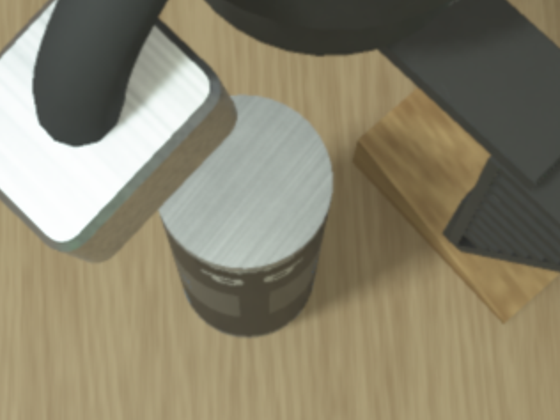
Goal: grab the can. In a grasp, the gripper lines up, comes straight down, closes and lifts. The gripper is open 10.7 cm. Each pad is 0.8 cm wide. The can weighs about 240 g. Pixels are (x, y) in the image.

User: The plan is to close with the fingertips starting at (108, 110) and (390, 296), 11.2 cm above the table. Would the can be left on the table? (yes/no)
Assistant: no
